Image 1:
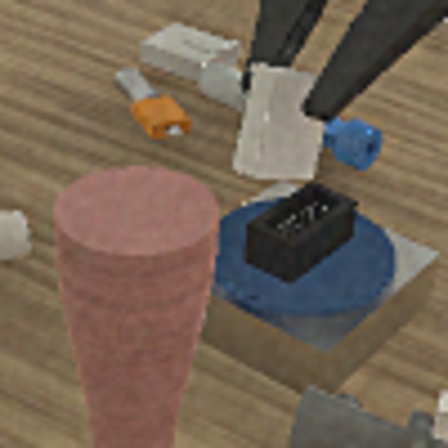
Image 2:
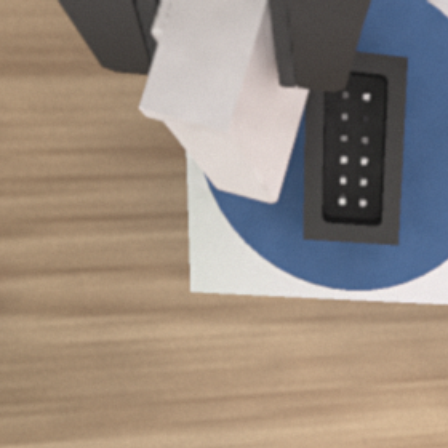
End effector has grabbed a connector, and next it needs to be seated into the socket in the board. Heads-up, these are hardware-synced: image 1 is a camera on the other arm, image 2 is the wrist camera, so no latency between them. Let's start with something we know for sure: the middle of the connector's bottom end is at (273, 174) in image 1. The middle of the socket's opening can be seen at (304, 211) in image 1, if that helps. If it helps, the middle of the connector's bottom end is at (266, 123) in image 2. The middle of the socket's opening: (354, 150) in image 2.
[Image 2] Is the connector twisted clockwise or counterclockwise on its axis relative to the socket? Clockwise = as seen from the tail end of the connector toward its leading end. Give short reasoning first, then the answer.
Across its leading end, its midline runs from (235, 115) to (296, 132)
Matched to the socket, that would run from (233, 121) to (297, 126)
So it's rolled about 12° clockwise
Answer: Clockwise

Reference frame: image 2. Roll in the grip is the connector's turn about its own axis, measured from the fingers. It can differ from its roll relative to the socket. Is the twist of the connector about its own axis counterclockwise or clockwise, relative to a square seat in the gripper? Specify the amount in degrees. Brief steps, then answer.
Across its leading end, its midline runs from (235, 115) to (296, 132)
Square in the fingers, that would run from (233, 121) to (297, 126)
So it's rolled about 12° clockwise
Answer: 12° clockwise

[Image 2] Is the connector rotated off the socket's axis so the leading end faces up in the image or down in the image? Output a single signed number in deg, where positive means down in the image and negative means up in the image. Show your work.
Leading end at (266, 123)
20 mm back along its center line: (229, 48)
If it were straight, that would be at (249, 123)
The difference has a component of 75.5 px up in the image
At about 9.7 px/mm, that's 75.5 / 9.7 = 7.8 mm
Its tail end leans asin(7.8 / 20) = 23° that way, so its leading end points down in the image
Answer: 23

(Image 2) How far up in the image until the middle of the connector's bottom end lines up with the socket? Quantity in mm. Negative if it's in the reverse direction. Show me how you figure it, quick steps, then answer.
Leading end at (266, 123), socket at (354, 150)
Gap along the axis ≈ 4.3 mm
Pushed straight in, it lands at (269, 123)
Its miss has a component of 26.8 px up in the image
Scale that way ≈ 7.36 px/mm
Offset = 26.8 / 7.36 = 3.6 mm
Answer: -3.6
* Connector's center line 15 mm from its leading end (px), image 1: (286, 116)
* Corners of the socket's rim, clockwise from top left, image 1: (262, 222), (314, 188), (343, 201), (292, 237)
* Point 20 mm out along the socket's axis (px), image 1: (311, 142)
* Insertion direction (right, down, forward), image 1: [-0.17, 0.85, 0.50]
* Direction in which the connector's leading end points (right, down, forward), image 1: [-0.24, 0.96, 0.12]
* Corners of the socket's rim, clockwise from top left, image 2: (324, 68), (388, 74), (382, 227), (321, 222)
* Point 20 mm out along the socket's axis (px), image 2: (356, 155)
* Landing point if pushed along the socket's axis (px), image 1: (271, 189)

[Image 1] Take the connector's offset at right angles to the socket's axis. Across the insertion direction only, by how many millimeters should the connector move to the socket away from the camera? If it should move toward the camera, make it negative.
-8.8 mm

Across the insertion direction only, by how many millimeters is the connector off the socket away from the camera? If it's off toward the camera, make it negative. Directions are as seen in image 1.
+8.8 mm

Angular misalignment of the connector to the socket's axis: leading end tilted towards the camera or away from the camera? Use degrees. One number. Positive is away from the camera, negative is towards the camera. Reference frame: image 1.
-22

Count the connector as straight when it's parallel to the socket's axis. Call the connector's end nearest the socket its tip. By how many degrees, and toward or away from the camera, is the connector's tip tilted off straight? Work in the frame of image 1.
22 degrees, toward the camera.
